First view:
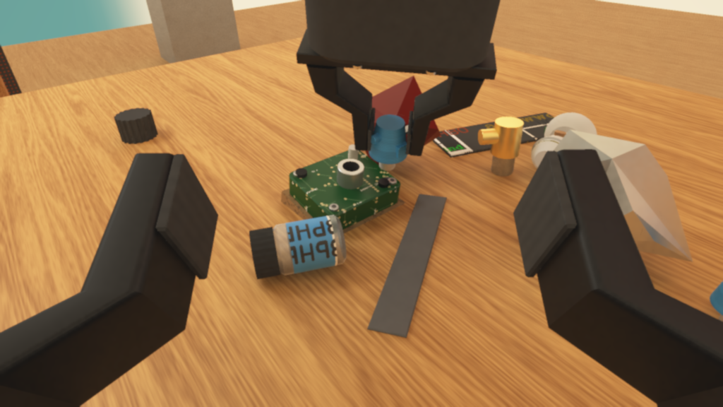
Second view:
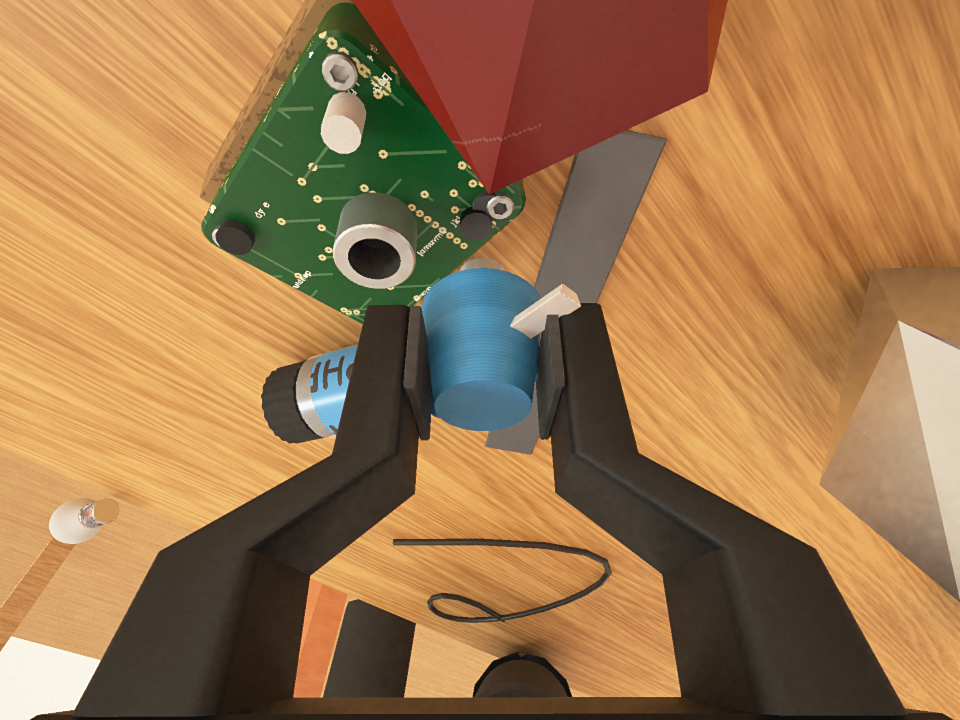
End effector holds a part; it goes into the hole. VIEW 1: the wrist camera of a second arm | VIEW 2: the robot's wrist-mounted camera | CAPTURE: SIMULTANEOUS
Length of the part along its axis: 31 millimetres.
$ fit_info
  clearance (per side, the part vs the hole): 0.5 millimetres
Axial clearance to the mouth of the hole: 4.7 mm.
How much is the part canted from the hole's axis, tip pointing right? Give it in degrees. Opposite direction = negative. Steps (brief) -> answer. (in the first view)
Tip at (387, 166)
30 mm back along its center line: (390, 123)
If it were straight, that would be at (393, 122)
The difference has a component of 2.6 px left
At about 1.78 px/mm, that's 2.6 / 1.78 = 1.5 mm
Its tail end leans asin(1.5 / 30) = 3° that way, so its tip points right
Answer: 3

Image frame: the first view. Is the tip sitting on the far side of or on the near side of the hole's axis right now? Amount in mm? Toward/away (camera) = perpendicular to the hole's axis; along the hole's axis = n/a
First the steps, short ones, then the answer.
The first view: tip at (387, 166), hole at (351, 166)
The second view: tip at (482, 274), hole at (374, 259)
Let g be the gap along the axis, d the offset away from the first view's camera, and s the offset to the right in the first view
s ≈ 21.7 mm
In the first view it looks 2.0 mm out along the axis: 0.8 g + 0.59 d - 0.03 s = 2.0
In the second view it looks -0.7 mm out along the axis: 0.64 g - 0.73 d - 0.24 s = -0.7
Solving: g = 4.8 mm, d = -2.0 mm
Answer: near side, 2.0 mm

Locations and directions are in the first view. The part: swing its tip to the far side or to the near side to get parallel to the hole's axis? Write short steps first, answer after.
If it were straight, the part would be seen about 54° from end-on
It's seen about 52° from end-on
Its tail end leans 54 - 52 = 2° to the near side, so its tip points to the far side
Answer: near side
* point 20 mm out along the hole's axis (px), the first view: (353, 138)
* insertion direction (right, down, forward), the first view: [-0.08, 0.75, 0.65]
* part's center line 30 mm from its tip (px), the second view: (483, 402)
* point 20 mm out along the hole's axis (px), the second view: (364, 331)
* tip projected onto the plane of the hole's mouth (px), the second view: (481, 259)
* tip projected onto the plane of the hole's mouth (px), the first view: (386, 172)
